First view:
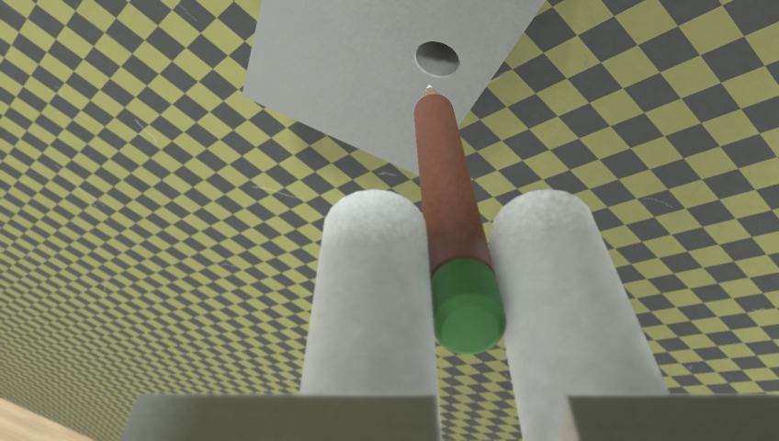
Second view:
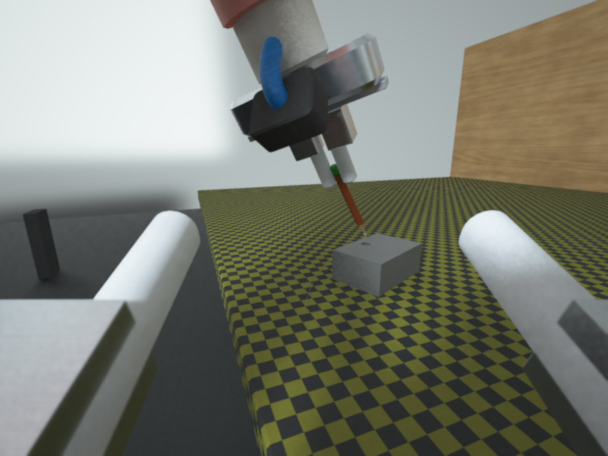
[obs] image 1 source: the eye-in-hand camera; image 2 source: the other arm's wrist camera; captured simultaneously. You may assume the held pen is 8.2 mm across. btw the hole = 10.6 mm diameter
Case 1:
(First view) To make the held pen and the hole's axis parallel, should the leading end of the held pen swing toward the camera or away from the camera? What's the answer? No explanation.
toward
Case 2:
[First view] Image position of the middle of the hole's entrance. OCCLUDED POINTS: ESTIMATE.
(436, 60)
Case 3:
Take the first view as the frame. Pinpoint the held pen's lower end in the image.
(429, 86)
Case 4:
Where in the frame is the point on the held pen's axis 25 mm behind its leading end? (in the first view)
(435, 122)
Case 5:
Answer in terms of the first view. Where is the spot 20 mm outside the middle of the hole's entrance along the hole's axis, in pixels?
(414, 120)
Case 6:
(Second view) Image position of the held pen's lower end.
(365, 235)
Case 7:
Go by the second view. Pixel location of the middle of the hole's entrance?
(366, 243)
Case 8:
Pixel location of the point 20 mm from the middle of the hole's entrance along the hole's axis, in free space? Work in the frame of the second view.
(366, 226)
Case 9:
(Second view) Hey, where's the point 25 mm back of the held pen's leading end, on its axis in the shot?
(358, 219)
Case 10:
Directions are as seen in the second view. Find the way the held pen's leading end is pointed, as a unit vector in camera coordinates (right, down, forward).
[0.44, 0.73, 0.52]
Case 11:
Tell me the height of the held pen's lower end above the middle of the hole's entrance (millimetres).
9.4 mm
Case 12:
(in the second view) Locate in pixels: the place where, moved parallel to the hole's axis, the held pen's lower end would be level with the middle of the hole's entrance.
(365, 243)
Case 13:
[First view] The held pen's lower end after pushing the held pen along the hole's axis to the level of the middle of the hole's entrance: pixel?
(439, 59)
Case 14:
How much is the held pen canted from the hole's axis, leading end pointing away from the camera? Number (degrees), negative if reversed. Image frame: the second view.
26.2
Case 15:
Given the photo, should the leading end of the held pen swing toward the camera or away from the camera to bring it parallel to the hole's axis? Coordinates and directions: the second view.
toward
